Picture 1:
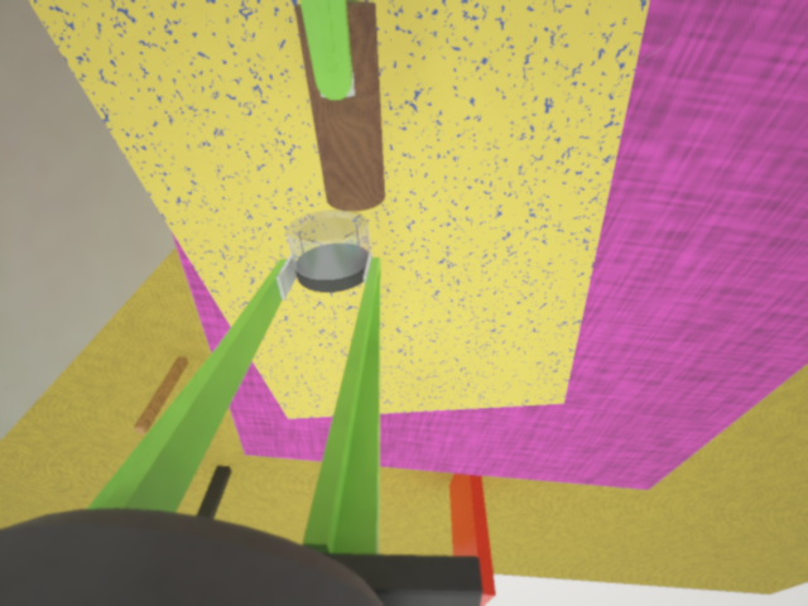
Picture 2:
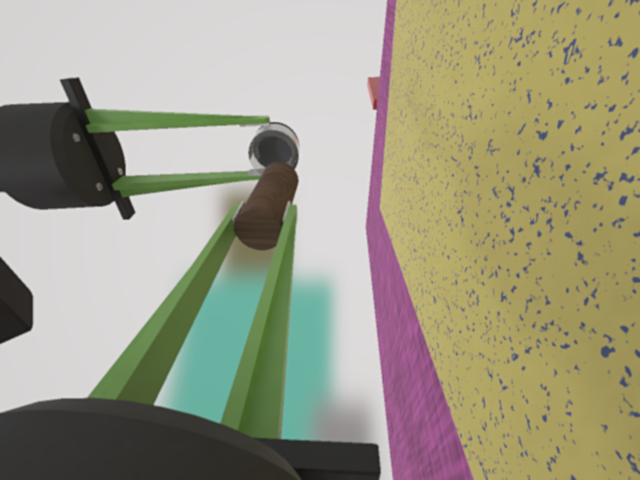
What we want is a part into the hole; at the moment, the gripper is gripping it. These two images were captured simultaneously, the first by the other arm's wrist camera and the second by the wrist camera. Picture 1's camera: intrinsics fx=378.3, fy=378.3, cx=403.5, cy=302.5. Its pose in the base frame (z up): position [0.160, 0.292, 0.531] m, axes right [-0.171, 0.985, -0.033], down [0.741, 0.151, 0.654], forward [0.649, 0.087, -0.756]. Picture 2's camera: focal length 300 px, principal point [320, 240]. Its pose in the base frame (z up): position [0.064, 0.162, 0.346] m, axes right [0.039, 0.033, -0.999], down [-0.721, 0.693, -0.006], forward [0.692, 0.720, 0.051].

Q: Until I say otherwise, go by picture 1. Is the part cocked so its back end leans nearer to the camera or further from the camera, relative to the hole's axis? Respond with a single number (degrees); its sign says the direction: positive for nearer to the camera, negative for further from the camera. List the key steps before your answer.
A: If it were straight, the part would be seen about 70° from end-on
It's seen about 63° from end-on
Its back end leans 70 - 63 = 7° nearer to the camera, so its tip points further from the camera
So: 7
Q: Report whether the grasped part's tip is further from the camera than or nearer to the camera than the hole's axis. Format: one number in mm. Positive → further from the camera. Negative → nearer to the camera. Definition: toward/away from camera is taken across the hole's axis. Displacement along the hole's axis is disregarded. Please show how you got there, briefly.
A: Picture 1: tip at [356, 196], hole at [327, 224]
Picture 2: tip at [280, 179], hole at [273, 156]
Let g be the gap along the axis, d the offset away from picture 1's camera, and s the offset to the right in picture 1
s ≈ 13.5 mm
In picture 1 it looks 9.6 mm out along the axis: 0.92 g + 0.39 d - 0.02 s = 9.6
In picture 2 it looks 8.6 mm across the axis (right is positive): 0.83 d + 0.55 s = 8.6
Solving: g = 10.1 mm, d = 1.4 mm
So: 1.4
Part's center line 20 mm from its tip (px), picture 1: [350, 148]
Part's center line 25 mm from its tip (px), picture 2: [273, 196]
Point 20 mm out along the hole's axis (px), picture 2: [270, 166]
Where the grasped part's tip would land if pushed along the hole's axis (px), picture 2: [281, 173]
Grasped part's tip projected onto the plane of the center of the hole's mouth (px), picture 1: [358, 219]
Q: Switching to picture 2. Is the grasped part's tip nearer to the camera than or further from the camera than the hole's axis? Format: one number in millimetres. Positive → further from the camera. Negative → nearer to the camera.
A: 11.0
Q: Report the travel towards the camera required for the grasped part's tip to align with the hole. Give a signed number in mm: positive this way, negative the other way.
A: 11.0
